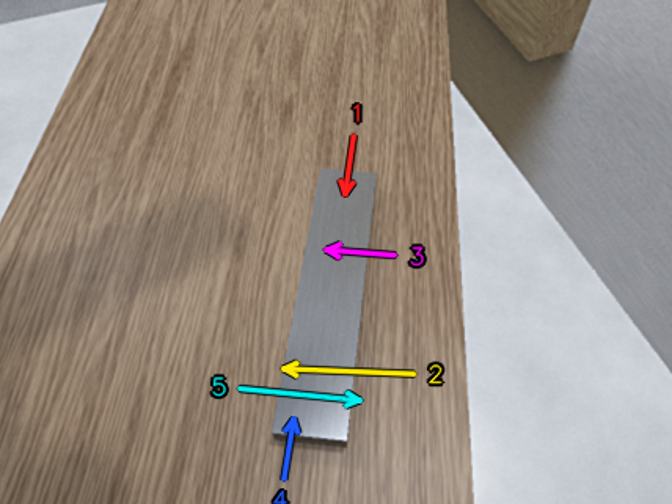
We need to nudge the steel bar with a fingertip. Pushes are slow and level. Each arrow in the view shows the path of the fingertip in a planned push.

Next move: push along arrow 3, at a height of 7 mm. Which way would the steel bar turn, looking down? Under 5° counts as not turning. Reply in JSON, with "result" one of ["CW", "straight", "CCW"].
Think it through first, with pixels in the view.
The push goes from [394, 255] to [326, 249].
In the view, it goes mostly left.
The center of mass is at [331, 290].
The push's line passes above the center of mass.
Pushing left, above the center of mass, turns it counterclockwise.
Answer: {"result": "CCW"}
